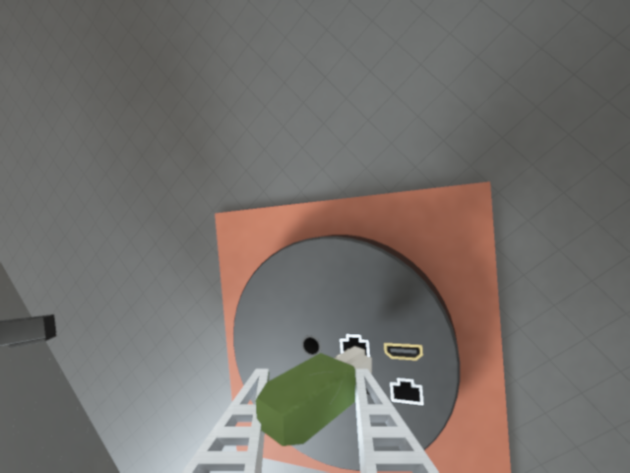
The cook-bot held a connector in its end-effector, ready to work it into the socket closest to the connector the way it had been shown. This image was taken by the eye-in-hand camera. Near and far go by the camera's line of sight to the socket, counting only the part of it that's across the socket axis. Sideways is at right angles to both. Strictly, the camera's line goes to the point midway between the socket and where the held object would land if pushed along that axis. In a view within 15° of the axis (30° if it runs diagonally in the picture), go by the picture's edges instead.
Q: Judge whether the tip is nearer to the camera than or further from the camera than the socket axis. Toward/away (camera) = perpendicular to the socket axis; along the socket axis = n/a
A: Nearer
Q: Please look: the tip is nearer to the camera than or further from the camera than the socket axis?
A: Nearer
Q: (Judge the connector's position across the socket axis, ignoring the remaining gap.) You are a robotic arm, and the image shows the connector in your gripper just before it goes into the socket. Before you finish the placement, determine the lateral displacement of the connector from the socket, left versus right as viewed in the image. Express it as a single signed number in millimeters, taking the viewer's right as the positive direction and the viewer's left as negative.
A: +4.5 mm
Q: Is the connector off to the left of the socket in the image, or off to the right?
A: It's off to the right.
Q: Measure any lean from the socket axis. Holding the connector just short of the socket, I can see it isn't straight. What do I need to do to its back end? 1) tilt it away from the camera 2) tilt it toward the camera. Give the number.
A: 2
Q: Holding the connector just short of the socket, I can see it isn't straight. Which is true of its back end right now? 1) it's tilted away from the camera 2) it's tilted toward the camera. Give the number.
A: 1
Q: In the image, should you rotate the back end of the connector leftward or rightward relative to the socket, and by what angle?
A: Rightward, 17.8°
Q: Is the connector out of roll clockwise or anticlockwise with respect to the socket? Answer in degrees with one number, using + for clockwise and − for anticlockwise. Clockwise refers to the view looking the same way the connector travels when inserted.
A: 4.7
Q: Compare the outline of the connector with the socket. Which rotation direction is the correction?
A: Counterclockwise
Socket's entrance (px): (354, 348)
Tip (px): (360, 360)
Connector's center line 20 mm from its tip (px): (329, 381)
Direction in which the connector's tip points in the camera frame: [0.68, -0.09, 0.73]
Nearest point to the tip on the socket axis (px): (346, 362)
